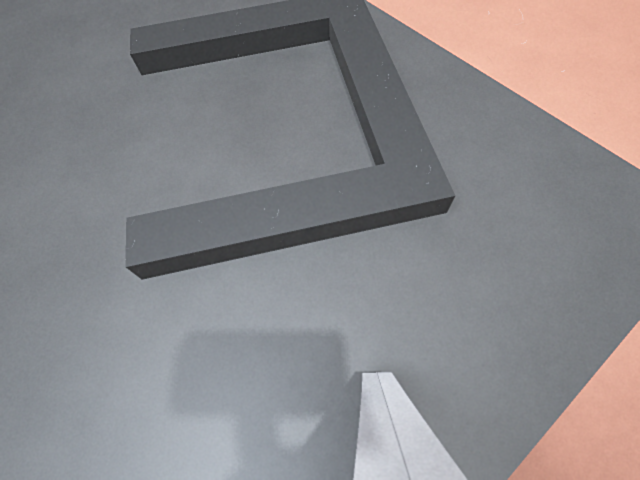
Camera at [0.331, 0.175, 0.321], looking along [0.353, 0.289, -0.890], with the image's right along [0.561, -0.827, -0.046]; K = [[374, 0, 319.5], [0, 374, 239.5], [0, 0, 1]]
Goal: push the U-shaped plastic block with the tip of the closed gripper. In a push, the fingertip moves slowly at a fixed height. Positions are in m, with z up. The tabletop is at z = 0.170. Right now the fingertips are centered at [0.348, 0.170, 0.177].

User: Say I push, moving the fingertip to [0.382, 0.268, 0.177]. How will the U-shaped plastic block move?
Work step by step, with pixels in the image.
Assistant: The push goes from [377, 395] to [229, 201].
In the image, it goes mostly up.
The center of mass is at [298, 103].
The push's line passes left of the center of mass.
Pushing up, left of the center of mass, turns it clockwise.
Answer: It slides, and turns clockwise by about 15° (seen from above).
